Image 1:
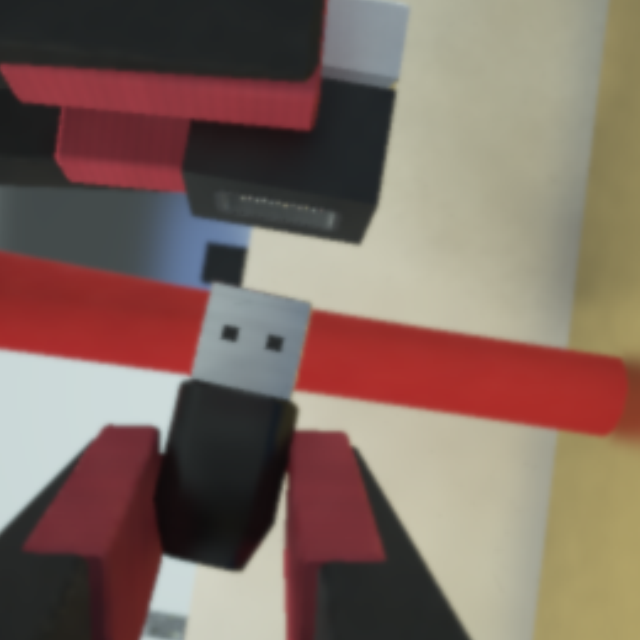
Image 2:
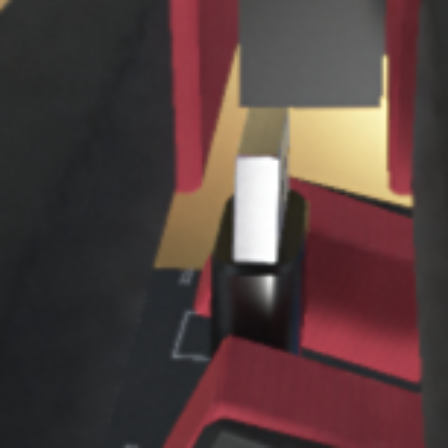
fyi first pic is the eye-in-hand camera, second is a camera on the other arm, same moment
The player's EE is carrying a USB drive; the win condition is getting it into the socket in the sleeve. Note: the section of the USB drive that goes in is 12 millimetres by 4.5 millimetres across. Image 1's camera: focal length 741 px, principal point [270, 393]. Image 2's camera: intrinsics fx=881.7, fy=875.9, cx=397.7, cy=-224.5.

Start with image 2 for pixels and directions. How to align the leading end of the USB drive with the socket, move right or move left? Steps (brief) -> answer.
Tip at [264, 123], socket at [317, 51]
Gap along the axis ≈ 8.6 mm
Pushed straight in, it lands at [265, 51]
Its miss has a component of 52.2 px left
Scale that way ≈ 9.54 px/mm
Offset = 52.2 / 9.54 = 5.5 mm
So: right
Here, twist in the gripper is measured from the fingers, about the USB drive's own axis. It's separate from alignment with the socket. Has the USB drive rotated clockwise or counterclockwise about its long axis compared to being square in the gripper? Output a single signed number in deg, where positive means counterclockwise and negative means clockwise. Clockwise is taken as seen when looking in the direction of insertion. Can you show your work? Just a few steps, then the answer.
Across its tip, its midline runs from [243, 123] to [285, 124]
Square in the fingers, that would run from [243, 123] to [285, 124]
So it's rolled about 0°
So: 0
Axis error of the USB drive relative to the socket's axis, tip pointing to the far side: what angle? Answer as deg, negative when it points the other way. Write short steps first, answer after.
Tip at [264, 123]
20 mm back along its center line: [260, 289]
If it were straight, that would be at [263, 282]
The difference has a component of 6.3 px to the near side
At about 6.9 px/mm, that's 6.3 / 6.9 = 0.9 mm
Its back end leans asin(0.9 / 20) = 3° that way, so its tip points to the far side
So: +3
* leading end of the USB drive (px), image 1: [263, 295]
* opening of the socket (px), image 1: [277, 211]
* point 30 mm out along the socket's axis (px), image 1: [231, 472]
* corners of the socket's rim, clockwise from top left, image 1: [221, 193], [335, 212], [330, 228], [223, 210]
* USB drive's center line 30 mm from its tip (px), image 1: [206, 544]
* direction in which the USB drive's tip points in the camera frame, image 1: [0.22, -0.97, 0.10]
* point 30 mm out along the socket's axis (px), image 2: [312, 292]
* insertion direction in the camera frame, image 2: [0.04, -0.98, -0.20]
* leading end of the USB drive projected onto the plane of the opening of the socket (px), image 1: [275, 227]
